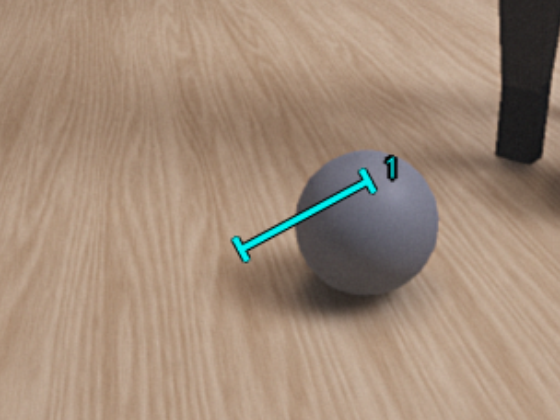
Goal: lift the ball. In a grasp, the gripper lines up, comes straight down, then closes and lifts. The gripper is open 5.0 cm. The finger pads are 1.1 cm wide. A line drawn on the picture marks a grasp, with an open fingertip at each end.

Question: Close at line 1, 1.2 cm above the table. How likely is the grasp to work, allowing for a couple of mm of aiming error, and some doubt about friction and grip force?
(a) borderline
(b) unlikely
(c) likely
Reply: b
